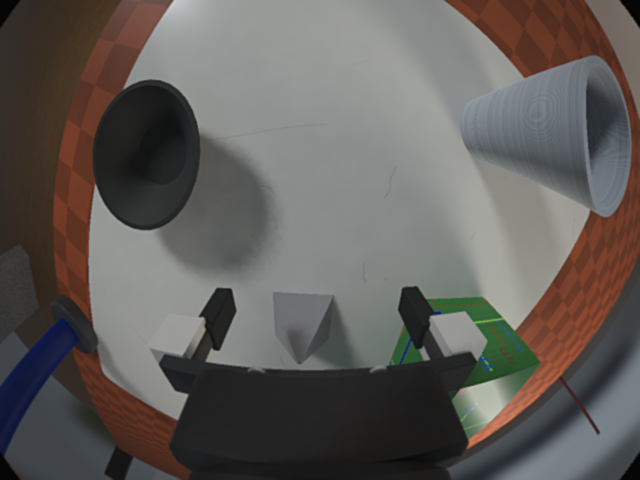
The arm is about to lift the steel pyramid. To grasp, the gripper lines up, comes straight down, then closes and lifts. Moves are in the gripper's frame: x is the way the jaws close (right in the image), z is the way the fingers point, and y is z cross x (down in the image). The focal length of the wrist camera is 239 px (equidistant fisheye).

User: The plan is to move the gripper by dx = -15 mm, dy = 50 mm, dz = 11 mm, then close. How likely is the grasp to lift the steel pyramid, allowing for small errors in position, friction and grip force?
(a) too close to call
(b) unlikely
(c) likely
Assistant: a

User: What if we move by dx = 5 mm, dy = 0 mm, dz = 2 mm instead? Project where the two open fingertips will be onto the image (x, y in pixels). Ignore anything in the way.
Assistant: [244, 298] and [407, 295]

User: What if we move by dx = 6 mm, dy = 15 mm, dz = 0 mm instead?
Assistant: [251, 324] and [405, 321]

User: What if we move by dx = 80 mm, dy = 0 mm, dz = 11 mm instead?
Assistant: [391, 287] and [502, 278]

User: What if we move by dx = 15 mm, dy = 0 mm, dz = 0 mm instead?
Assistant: [264, 301] and [426, 296]

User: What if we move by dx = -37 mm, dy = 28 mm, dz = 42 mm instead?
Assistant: [211, 296] and [322, 299]

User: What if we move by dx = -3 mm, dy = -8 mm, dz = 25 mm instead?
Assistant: [240, 263] and [383, 262]

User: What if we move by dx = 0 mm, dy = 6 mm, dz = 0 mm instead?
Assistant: [236, 309] and [397, 308]
